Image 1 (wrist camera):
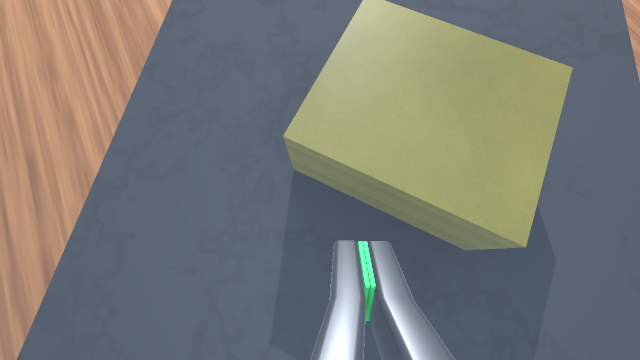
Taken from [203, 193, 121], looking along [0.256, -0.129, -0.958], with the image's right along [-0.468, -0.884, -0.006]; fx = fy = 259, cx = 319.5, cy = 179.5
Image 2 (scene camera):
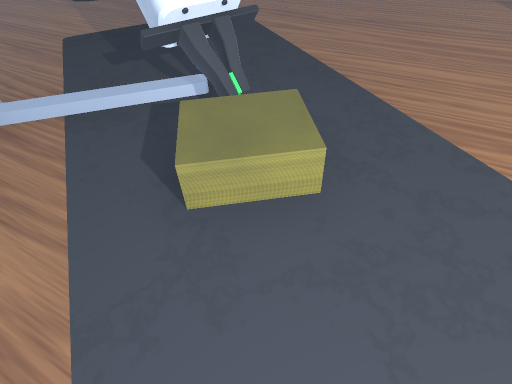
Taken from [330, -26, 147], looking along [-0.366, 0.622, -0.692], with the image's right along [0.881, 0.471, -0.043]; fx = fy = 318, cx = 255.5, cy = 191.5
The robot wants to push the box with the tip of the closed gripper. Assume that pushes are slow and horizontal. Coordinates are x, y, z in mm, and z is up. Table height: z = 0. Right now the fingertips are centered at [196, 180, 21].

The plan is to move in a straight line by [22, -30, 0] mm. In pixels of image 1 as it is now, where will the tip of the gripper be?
[395, 171]

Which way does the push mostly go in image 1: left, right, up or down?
up

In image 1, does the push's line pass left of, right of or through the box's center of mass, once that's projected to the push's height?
Through it

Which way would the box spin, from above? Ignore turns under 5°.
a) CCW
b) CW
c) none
c

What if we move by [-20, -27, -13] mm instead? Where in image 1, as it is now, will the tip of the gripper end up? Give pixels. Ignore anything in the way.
[438, 271]

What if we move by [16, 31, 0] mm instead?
[265, 258]

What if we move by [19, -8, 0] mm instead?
[354, 203]
